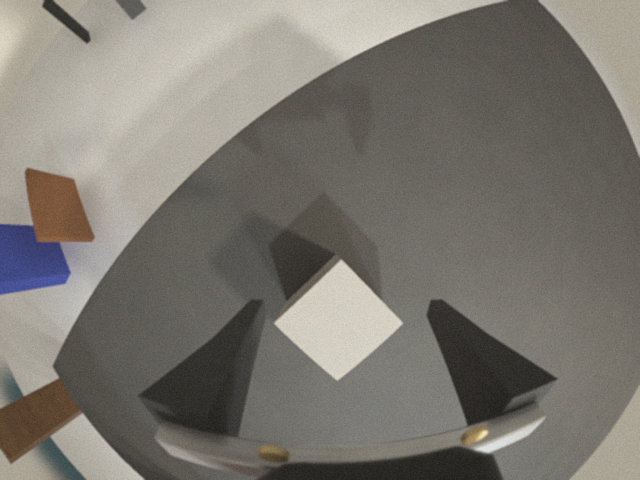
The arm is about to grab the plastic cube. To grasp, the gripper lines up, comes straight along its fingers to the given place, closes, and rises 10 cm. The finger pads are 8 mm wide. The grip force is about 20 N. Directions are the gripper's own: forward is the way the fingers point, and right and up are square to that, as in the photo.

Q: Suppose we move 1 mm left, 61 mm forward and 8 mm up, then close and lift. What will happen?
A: The fingers miss it, and close on air.

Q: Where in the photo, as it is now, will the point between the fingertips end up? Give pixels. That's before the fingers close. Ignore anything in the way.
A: (338, 233)

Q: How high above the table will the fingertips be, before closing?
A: 46 mm
